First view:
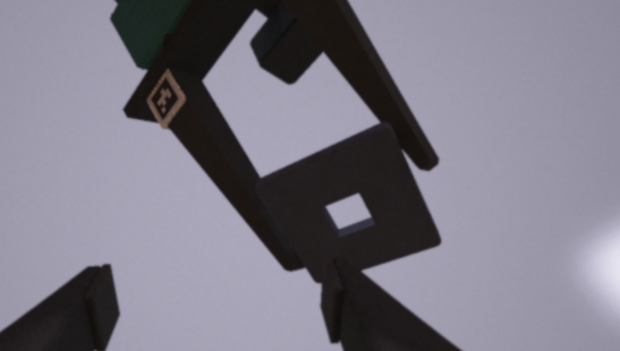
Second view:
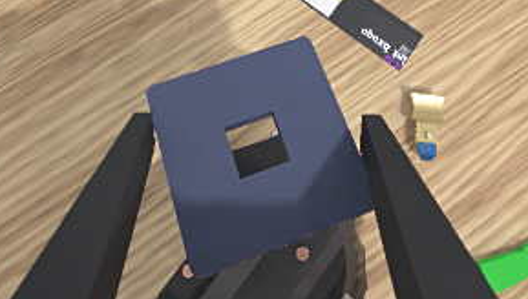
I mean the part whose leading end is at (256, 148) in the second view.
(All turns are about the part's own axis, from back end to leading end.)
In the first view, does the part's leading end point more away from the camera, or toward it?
toward
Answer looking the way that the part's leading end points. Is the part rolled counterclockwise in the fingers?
yes
